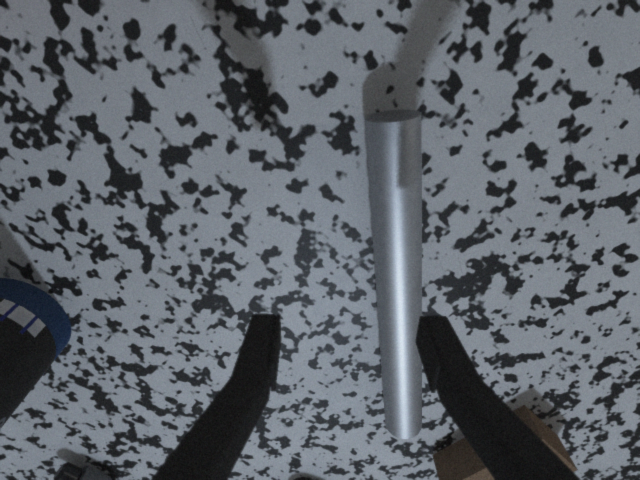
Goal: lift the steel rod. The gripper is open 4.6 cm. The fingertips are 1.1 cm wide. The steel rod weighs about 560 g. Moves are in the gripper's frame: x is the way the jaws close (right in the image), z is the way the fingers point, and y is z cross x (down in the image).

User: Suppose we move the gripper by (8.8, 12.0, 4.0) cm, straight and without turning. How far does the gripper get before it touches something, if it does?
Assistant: All the way

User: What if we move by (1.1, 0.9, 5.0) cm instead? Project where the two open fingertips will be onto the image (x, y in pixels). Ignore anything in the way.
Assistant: (314, 270) and (414, 272)

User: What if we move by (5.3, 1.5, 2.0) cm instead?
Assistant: (419, 325) and (533, 326)

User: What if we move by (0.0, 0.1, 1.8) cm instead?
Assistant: (285, 296) and (406, 298)

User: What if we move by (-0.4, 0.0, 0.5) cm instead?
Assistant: (270, 316) and (401, 318)

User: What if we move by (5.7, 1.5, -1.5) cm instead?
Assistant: (454, 396) and (596, 397)

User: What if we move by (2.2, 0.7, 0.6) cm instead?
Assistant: (345, 331) and (473, 332)

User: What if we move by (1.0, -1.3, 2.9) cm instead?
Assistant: (311, 249) and (430, 251)

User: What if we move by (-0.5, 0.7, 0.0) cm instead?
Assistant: (267, 343) and (400, 345)
